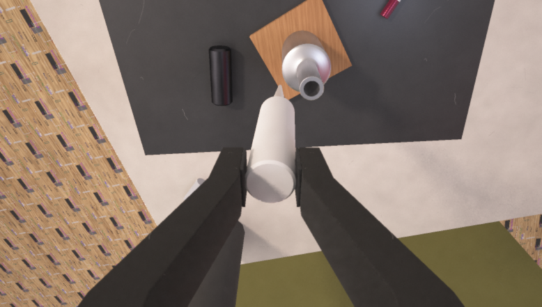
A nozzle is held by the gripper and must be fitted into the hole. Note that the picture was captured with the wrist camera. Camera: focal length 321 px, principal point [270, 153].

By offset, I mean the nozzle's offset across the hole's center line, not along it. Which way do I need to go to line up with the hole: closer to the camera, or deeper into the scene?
Deeper into the scene.

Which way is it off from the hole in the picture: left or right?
Left

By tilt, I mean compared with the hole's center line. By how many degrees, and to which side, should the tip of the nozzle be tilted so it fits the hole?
2° to the left
